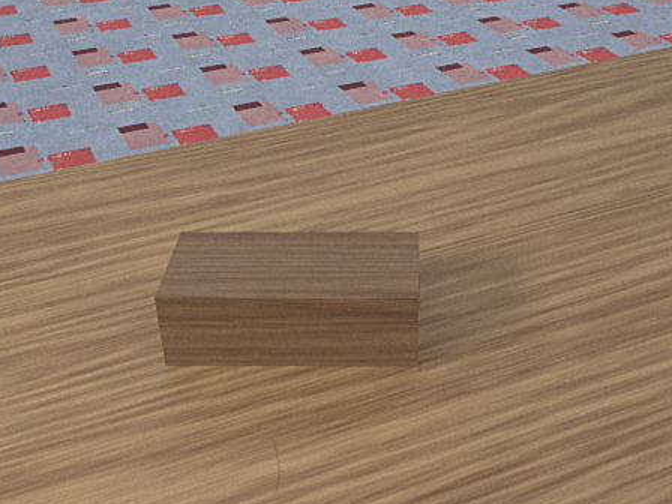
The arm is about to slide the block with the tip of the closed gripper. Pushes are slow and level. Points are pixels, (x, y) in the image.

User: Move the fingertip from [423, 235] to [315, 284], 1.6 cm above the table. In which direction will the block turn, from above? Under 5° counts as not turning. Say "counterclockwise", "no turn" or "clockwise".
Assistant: clockwise
